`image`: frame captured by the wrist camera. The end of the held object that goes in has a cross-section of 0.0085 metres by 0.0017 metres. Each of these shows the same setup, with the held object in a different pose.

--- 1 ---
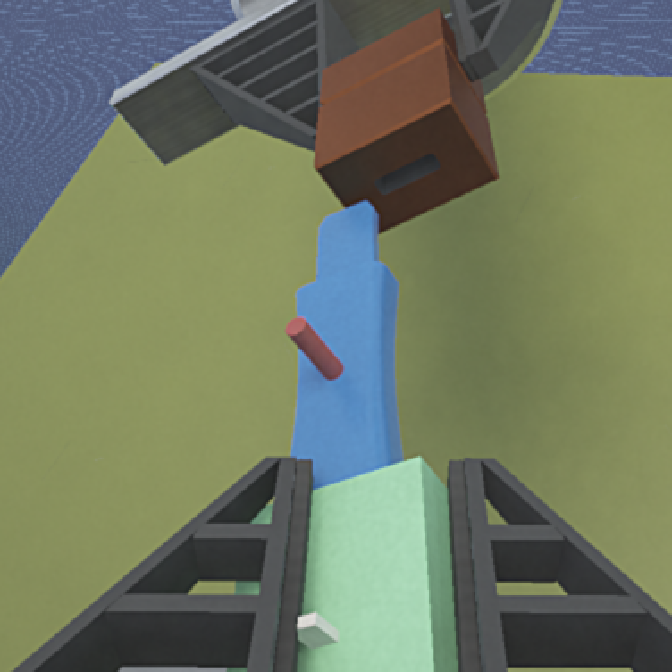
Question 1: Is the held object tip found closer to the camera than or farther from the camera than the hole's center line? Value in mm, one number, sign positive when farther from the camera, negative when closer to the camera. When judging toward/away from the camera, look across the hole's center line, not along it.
+5.3

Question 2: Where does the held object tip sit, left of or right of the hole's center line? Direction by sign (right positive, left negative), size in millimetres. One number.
-8.3

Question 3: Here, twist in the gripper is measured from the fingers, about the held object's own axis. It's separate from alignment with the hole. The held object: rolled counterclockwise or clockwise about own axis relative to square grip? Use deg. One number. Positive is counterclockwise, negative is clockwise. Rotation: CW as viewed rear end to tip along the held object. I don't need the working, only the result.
+27.4

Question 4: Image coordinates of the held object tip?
(348, 211)

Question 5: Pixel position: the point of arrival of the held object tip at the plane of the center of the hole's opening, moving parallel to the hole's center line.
(348, 204)

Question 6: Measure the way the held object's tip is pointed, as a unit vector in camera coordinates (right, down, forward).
[-0.04, -0.68, 0.74]

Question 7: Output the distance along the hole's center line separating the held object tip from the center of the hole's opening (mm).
1.7 mm

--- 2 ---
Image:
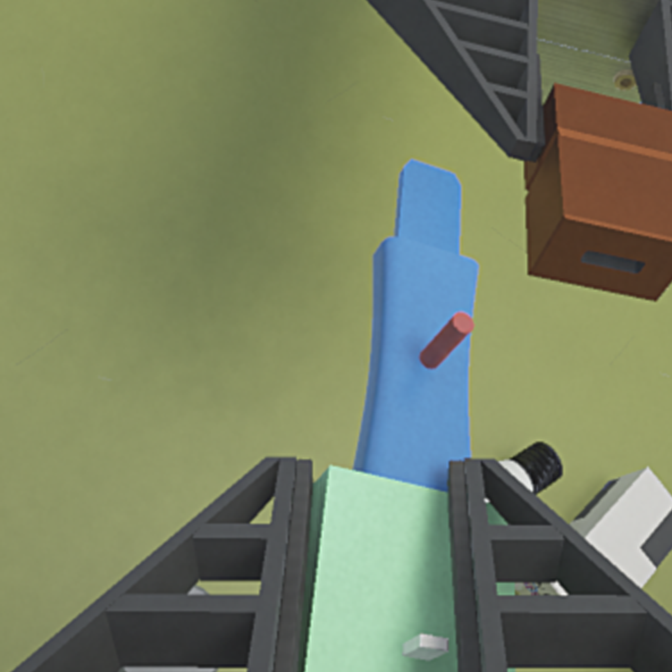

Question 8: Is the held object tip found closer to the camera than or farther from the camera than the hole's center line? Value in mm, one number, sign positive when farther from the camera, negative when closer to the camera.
-21.8

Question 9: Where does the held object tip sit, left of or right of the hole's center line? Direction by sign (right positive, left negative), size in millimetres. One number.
-25.3

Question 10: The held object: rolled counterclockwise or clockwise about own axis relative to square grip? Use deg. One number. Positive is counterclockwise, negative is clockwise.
-21.6

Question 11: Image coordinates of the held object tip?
(431, 169)

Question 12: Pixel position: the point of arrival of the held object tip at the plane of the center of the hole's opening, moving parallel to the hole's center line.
(431, 168)

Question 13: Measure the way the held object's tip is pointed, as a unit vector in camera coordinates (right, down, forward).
[0.06, -0.79, 0.61]

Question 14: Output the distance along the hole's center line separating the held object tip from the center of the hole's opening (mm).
0.2 mm

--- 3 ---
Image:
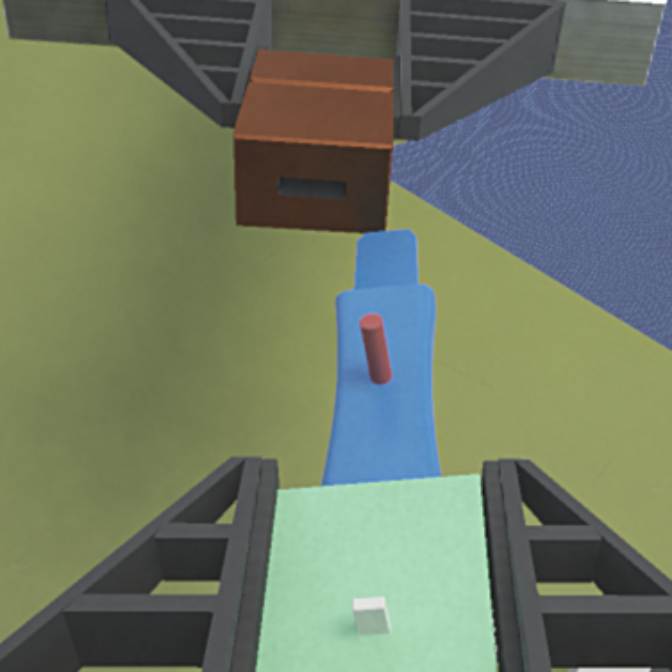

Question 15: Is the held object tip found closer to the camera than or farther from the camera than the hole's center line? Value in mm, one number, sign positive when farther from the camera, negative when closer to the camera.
+6.8

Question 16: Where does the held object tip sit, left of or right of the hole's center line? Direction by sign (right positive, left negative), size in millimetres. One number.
+11.1

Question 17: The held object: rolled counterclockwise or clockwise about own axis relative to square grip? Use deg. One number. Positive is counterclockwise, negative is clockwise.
+8.1

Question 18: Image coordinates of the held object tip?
(387, 234)

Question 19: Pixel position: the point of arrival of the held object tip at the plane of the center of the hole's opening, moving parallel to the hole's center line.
(387, 233)

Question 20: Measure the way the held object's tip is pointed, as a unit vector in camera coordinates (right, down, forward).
[-0.01, -0.61, 0.79]

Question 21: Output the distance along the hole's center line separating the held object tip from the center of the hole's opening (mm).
0.2 mm

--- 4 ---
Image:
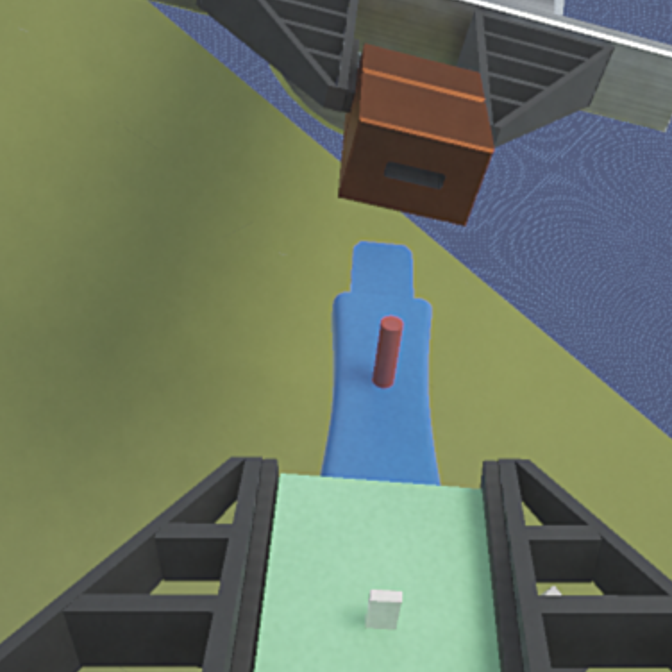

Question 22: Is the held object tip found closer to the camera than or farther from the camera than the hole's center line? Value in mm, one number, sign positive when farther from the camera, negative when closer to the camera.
+2.9

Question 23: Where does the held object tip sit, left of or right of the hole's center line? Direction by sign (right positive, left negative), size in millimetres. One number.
-5.0

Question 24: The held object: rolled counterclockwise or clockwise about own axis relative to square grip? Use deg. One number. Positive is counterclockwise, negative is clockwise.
-6.0

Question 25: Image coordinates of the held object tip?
(382, 246)

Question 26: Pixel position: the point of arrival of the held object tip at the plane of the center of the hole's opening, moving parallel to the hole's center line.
(383, 191)

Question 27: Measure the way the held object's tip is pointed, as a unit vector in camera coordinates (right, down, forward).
[-0.02, -0.57, 0.82]

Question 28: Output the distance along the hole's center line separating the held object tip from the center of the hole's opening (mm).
15.5 mm

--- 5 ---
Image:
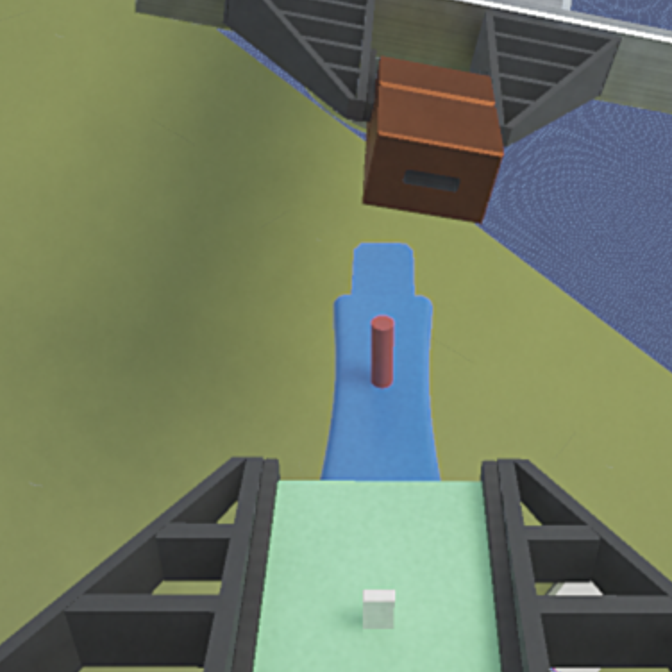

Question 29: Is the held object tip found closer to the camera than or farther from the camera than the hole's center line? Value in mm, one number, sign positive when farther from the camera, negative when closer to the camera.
-4.7

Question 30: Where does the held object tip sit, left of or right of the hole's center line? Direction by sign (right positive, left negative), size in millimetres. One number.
-7.8

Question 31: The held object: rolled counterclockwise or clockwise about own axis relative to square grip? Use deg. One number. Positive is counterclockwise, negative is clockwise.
0.0

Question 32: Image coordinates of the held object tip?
(383, 246)

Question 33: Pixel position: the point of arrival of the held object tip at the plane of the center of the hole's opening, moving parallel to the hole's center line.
(385, 157)

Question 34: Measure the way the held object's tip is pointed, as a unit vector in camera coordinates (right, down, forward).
[-0.02, -0.57, 0.82]

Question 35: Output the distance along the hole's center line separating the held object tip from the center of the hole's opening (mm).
25.1 mm
